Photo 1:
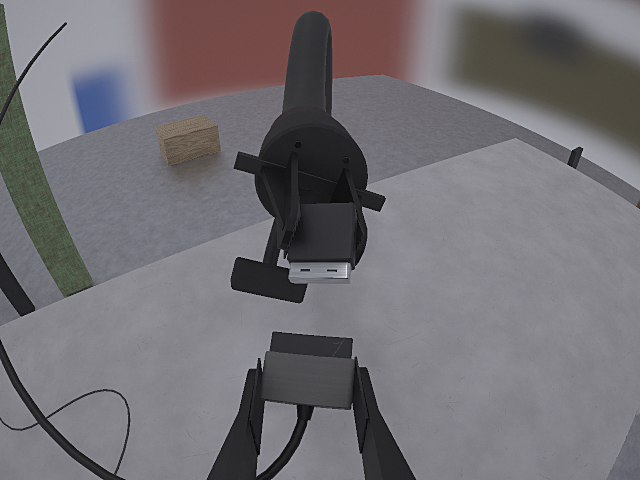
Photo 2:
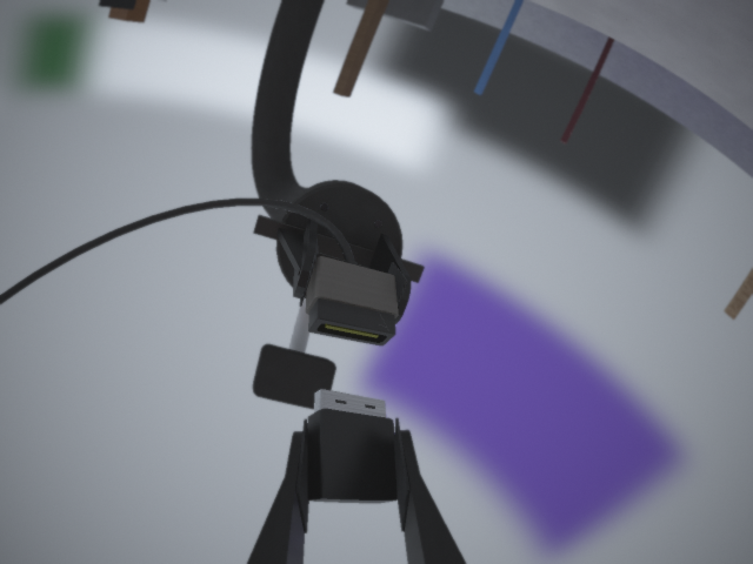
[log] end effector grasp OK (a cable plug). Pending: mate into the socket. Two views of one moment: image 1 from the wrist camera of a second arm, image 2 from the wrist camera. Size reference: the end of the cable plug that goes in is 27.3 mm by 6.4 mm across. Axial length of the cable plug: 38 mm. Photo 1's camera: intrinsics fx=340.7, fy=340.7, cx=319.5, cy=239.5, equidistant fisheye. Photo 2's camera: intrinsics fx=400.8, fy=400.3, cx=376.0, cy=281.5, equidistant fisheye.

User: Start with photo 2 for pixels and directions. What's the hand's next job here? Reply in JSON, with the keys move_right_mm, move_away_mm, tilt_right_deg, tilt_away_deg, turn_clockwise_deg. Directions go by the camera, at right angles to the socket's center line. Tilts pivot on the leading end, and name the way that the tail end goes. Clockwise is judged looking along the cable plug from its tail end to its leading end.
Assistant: {"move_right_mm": 0.9, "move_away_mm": -2.1, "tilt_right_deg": 0, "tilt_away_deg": 0, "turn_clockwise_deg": -7}
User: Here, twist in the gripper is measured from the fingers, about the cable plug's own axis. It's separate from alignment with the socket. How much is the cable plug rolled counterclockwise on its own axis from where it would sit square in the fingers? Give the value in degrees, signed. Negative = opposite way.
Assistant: -30.4
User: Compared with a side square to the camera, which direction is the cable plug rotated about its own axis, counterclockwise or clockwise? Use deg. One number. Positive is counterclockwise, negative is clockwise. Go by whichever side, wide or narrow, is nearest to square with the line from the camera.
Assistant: -30.5
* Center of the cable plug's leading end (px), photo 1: [319, 281]
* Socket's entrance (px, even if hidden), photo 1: [313, 338]
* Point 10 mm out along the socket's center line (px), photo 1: [315, 315]
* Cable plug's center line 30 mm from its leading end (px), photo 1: [325, 223]
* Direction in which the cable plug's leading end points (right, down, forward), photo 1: [-0.10, 0.86, -0.50]
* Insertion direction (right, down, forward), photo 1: [-0.10, 0.86, -0.50]
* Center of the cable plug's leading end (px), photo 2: [351, 397]
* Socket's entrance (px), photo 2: [352, 333]
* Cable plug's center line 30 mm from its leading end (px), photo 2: [352, 478]
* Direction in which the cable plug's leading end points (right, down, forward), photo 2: [-0.04, -0.81, 0.58]
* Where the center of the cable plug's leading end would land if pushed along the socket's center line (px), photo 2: [350, 336]
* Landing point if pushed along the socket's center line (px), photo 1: [312, 337]
